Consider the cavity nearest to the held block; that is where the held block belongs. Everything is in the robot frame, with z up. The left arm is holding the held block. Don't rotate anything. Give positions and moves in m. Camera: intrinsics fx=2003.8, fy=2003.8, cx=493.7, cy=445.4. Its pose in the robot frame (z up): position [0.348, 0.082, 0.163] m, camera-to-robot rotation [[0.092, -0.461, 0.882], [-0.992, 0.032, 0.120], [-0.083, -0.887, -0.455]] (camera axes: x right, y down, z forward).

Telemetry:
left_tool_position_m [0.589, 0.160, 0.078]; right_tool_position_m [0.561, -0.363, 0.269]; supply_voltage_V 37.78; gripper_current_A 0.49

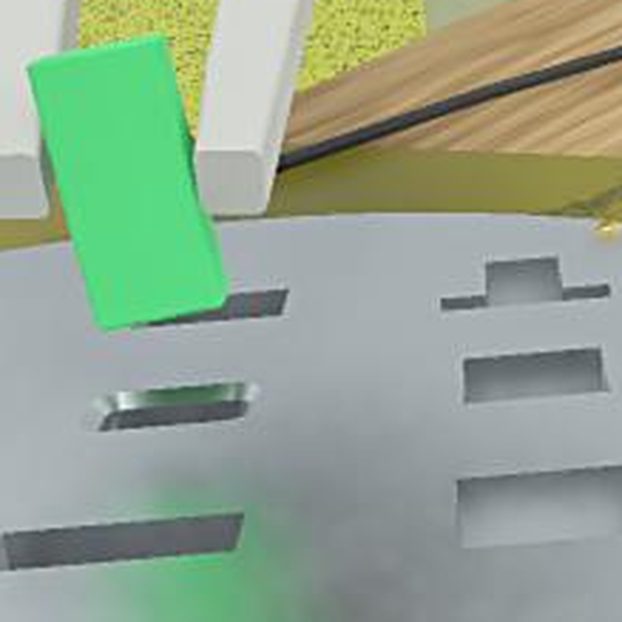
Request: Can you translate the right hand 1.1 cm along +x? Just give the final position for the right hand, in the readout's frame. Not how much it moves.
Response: [0.572, -0.363, 0.269]
